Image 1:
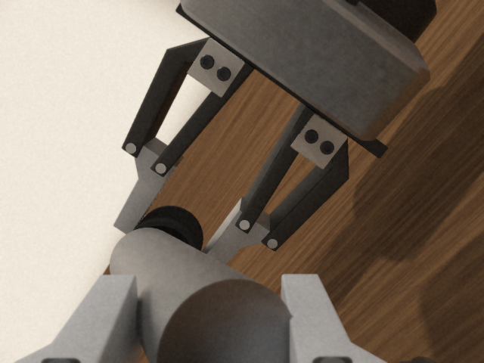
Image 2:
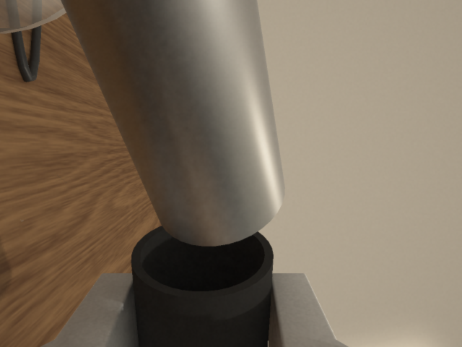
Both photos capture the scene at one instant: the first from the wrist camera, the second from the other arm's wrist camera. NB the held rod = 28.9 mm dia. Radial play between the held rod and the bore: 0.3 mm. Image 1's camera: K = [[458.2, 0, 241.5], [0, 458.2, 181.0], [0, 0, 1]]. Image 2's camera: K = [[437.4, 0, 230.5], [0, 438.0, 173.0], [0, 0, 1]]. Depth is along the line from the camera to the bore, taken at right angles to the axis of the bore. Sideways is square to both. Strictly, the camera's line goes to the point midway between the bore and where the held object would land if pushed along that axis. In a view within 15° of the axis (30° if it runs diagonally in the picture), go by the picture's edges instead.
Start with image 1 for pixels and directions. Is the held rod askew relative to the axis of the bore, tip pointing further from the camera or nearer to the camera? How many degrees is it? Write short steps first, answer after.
Tip at (146, 263)
50 mm back along its center line: (172, 291)
If it were straight, that would be at (113, 319)
The difference has a component of 46.5 px nearer to the camera
At about 3.16 px/mm, that's 46.5 / 3.16 = 14.7 mm
Its rear end leans asin(14.7 / 50) = 17° that way, so its tip points further from the camera
Answer: further, 17°
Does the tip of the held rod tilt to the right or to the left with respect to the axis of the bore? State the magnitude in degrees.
left, 13°
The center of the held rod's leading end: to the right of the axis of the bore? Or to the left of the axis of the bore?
left
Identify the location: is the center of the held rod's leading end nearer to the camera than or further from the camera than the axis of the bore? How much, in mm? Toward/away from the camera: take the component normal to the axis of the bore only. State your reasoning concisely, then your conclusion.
Image 1: tip at (146, 263), bore at (159, 258)
Image 2: tip at (219, 194), bore at (202, 251)
Let g be the gap along the axis, d the offset away from image 1's camera, and s the offset to the right in image 1
s ≈ -3.9 mm
In image 1 it looks 4.1 mm out along the axis: 0.35 g + 0.93 d + 0.02 s = 4.1
In image 2 it looks 12.5 mm out along the axis: 0.83 g + 0.55 d - 0.02 s = 12.5
Solving: g = 16.0 mm, d = -1.5 mm
Answer: nearer, 1.5 mm
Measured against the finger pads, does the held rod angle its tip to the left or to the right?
left
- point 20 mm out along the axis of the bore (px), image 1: (151, 274)
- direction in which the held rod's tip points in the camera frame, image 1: [-0.35, 0.00, 0.94]
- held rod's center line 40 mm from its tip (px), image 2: (169, 21)
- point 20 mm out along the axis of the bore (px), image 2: (201, 174)
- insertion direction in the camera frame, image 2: [-0.01, 0.92, 0.40]
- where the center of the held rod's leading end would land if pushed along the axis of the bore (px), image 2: (219, 254)
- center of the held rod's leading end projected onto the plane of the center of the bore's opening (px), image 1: (153, 251)
